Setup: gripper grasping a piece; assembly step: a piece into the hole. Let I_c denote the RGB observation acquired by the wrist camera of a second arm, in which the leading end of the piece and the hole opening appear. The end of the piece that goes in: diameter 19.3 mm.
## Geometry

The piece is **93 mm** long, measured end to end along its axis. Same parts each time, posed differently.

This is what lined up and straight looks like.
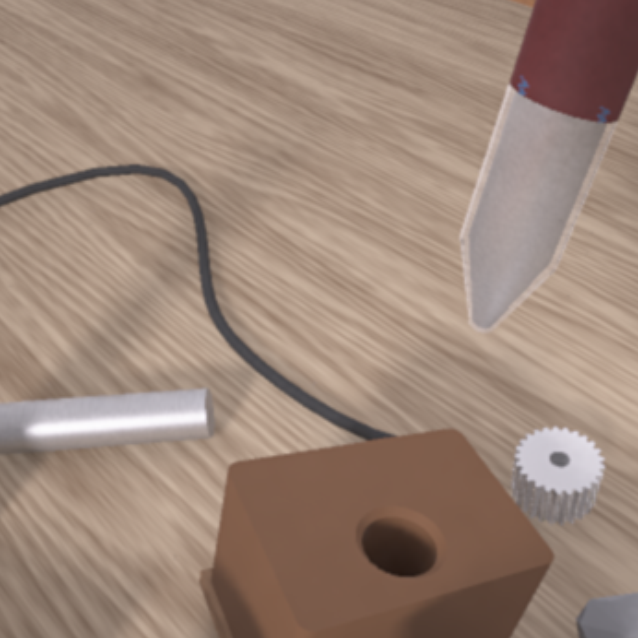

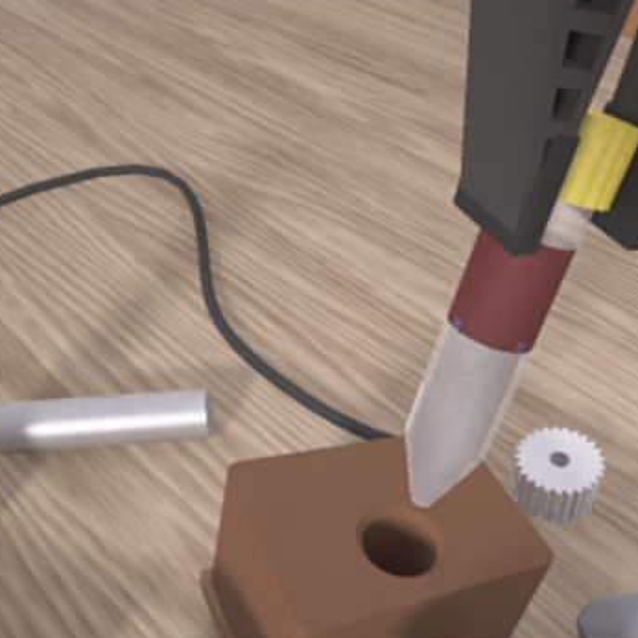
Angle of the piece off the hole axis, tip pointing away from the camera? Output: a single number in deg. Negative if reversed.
-9.7
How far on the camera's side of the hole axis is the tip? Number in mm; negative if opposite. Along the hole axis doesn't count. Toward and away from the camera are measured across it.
1.8
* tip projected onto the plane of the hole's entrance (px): (403, 547)

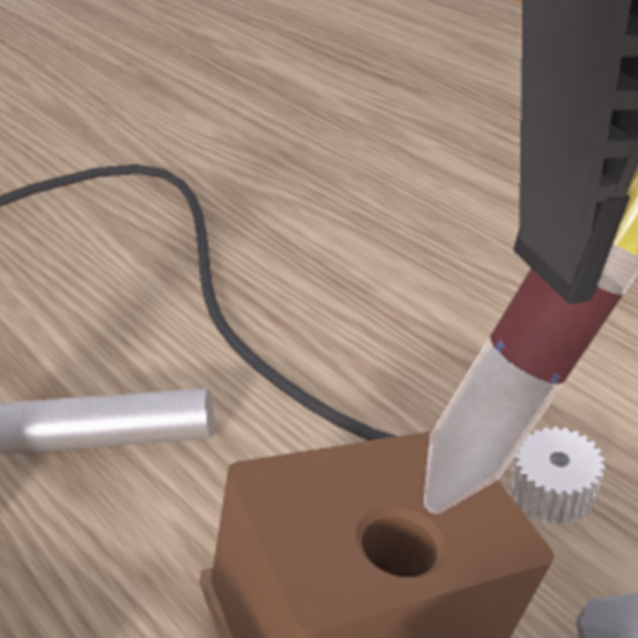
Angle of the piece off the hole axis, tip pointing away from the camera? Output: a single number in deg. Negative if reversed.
-10.4
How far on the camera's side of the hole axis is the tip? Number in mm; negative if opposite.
-3.0
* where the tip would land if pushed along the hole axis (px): (420, 538)

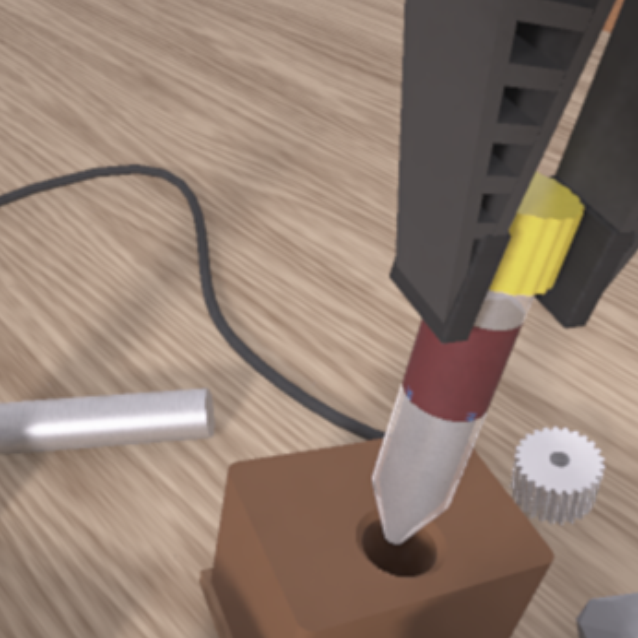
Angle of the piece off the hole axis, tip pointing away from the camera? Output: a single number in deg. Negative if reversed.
0.0
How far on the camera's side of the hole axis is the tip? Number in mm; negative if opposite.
2.1
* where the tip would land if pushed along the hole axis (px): (392, 543)

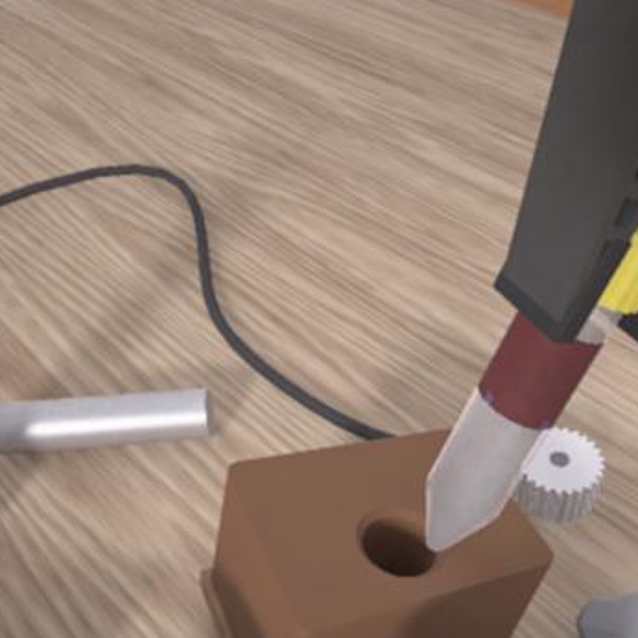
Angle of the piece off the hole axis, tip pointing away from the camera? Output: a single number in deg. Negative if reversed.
-7.7
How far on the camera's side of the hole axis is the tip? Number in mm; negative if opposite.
-2.5
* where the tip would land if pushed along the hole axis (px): (434, 546)

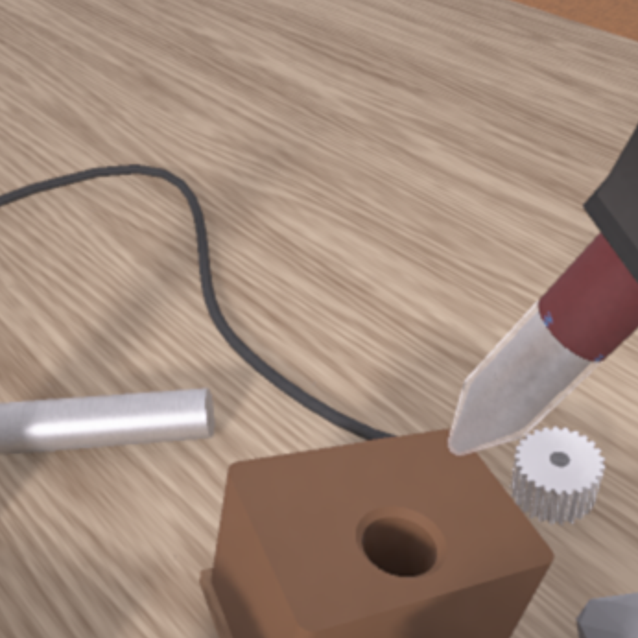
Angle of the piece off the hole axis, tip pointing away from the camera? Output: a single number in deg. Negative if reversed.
2.3
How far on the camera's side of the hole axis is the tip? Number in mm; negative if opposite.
-15.7
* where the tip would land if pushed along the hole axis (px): (432, 507)

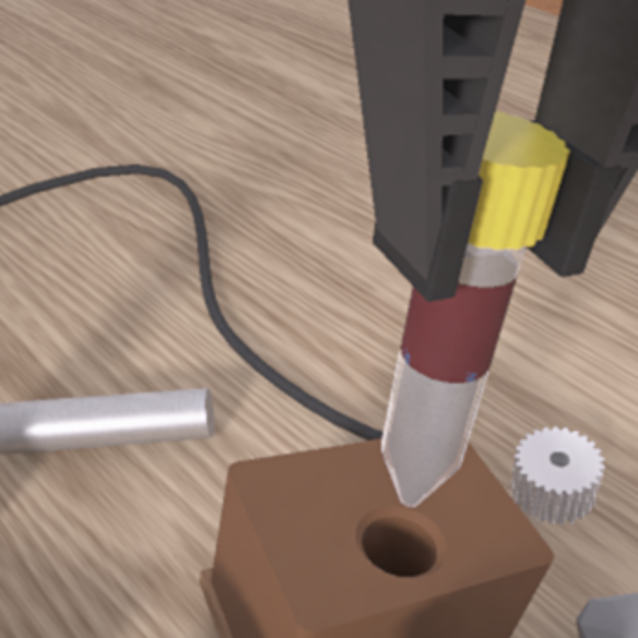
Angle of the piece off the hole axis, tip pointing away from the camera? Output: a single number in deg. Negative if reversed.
4.4
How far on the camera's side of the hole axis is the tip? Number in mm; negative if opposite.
-3.3
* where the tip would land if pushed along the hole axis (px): (399, 530)

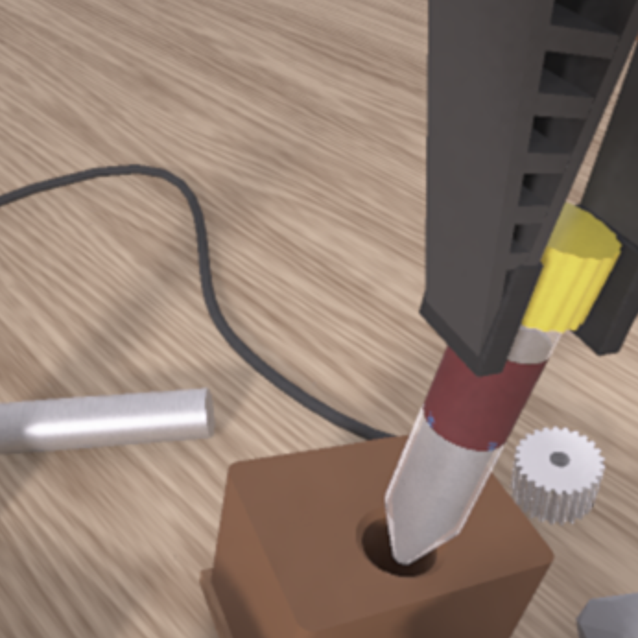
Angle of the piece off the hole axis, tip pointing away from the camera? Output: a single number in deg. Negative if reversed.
0.4
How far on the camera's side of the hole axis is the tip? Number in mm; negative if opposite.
5.2
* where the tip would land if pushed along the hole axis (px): (402, 557)
